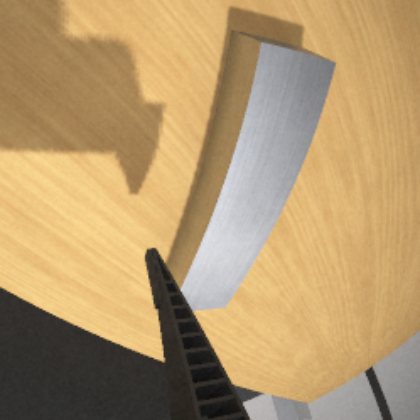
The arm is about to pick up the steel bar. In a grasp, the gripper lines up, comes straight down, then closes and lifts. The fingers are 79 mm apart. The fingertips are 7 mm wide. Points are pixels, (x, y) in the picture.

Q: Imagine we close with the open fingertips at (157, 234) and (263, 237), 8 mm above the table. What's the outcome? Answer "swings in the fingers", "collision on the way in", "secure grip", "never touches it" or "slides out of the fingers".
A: swings in the fingers
